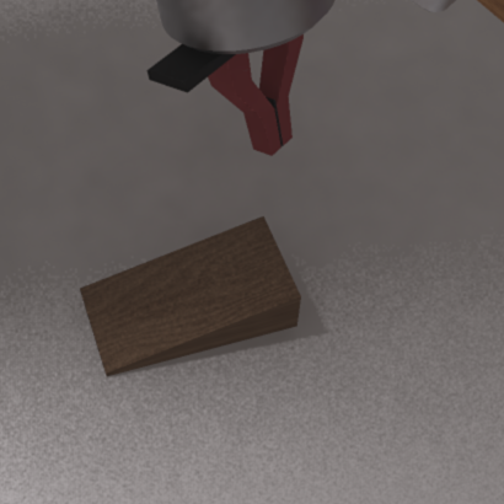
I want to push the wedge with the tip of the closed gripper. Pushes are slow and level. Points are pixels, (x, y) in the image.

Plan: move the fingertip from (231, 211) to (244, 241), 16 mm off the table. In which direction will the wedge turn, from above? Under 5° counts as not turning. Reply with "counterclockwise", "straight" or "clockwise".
clockwise
